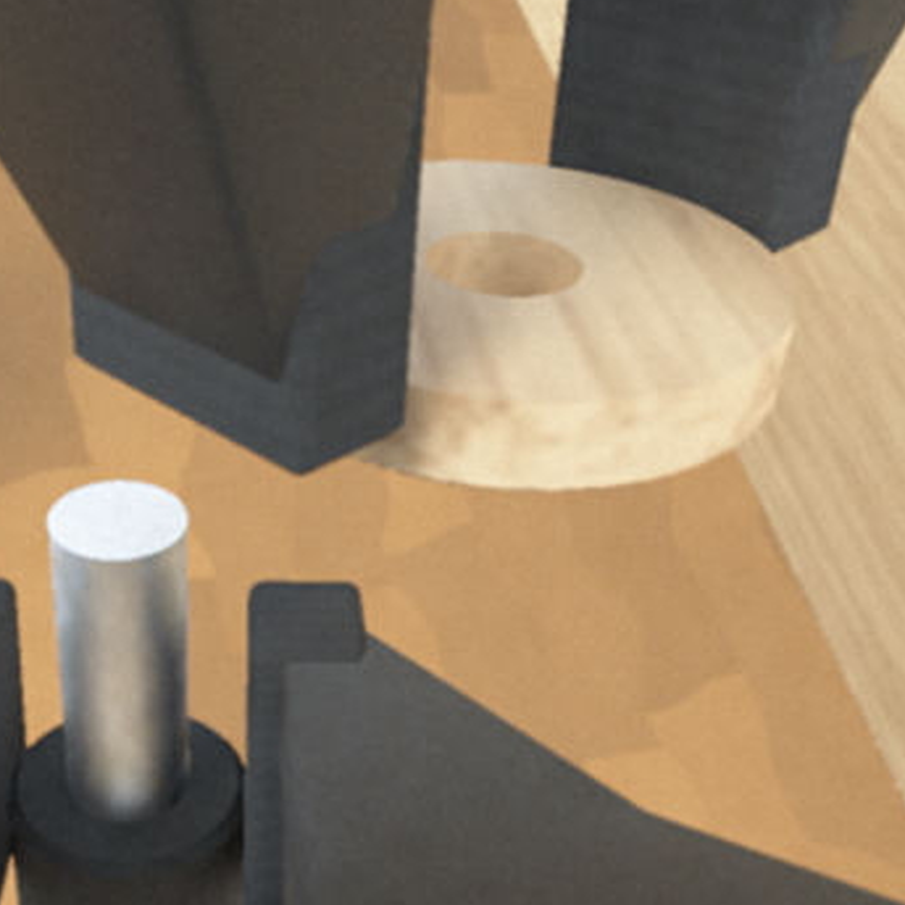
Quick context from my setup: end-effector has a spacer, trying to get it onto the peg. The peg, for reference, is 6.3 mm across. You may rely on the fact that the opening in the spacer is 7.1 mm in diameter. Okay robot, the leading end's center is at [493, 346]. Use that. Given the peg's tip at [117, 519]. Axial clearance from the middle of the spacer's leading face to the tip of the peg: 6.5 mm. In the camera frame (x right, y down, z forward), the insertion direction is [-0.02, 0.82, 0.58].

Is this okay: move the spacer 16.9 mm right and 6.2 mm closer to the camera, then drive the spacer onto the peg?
Not yet. That move goes the wrong way. Move the spacer 16.9 mm left and 6.2 mm closer to the camera. Then push it straight on.
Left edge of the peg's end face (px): [49, 515]
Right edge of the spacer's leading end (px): [767, 357]
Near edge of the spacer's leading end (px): [518, 494]
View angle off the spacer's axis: 63°
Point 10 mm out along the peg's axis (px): [109, 321]
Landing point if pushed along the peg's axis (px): [478, 464]
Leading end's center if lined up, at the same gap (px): [112, 395]
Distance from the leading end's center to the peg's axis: 18.0 mm
